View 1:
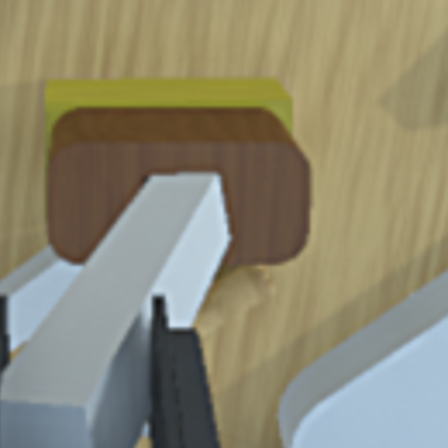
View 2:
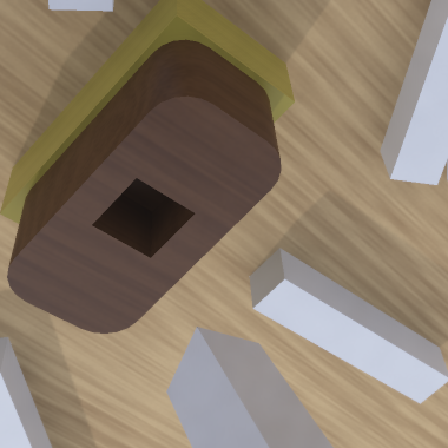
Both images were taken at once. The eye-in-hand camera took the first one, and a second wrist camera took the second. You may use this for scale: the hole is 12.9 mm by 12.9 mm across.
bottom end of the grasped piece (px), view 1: (190, 207)
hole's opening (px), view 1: (174, 207)
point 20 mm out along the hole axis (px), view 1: (186, 259)
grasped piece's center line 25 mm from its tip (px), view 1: (146, 281)
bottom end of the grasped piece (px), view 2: (213, 367)
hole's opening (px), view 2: (143, 219)
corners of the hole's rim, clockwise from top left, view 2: (136, 177), (195, 213), (150, 258), (91, 225)
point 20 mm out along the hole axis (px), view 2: (140, 296)
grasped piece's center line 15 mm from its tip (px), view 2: (243, 418)
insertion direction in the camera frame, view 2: [-0.16, -0.52, 0.84]
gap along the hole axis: 28.2 mm
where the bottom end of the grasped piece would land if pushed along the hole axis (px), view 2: (207, 252)
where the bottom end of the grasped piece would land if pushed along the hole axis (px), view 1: (171, 142)
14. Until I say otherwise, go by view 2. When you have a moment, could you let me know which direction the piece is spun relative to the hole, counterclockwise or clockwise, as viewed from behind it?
Counterclockwise
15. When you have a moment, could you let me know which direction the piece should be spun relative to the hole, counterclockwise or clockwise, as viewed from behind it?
Clockwise
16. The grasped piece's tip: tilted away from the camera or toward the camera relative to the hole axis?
away
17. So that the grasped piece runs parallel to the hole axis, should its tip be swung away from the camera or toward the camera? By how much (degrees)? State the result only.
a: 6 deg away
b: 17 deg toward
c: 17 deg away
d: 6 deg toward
b
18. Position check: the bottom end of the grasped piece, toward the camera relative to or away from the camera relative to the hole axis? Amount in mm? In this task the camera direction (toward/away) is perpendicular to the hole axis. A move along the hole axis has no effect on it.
away, 8.2 mm
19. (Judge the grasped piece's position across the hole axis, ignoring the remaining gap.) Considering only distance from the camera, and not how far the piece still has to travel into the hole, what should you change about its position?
Move it closer to the camera
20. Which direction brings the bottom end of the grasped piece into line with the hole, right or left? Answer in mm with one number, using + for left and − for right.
+11.5
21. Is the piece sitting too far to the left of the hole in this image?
No
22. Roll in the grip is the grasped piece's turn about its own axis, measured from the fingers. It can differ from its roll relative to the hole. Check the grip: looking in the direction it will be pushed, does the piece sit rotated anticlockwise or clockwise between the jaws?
It sits rotated anticlockwise between the jaws.
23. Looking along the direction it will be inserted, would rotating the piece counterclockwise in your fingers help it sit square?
No
